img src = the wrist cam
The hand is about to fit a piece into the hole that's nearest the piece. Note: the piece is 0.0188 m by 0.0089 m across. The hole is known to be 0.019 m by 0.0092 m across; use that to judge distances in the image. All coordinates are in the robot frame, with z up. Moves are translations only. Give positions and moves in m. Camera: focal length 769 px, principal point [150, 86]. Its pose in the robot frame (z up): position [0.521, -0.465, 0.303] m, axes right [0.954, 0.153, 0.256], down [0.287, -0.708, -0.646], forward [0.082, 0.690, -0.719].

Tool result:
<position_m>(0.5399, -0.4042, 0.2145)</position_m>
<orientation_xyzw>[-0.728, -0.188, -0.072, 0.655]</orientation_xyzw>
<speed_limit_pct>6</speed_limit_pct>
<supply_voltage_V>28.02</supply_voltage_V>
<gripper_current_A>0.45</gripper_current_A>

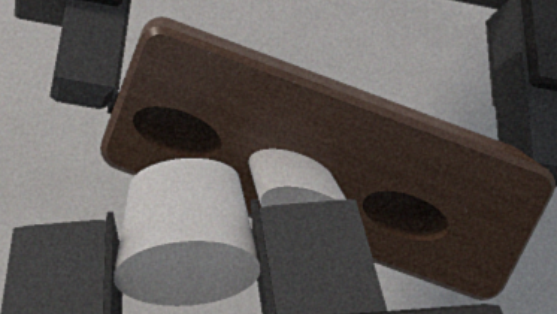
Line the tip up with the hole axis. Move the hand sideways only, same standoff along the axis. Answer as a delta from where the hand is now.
(-0.0015, 0.0007, 0.0009)
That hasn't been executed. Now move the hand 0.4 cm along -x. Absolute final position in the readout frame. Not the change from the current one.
(0.5359, -0.4042, 0.2145)
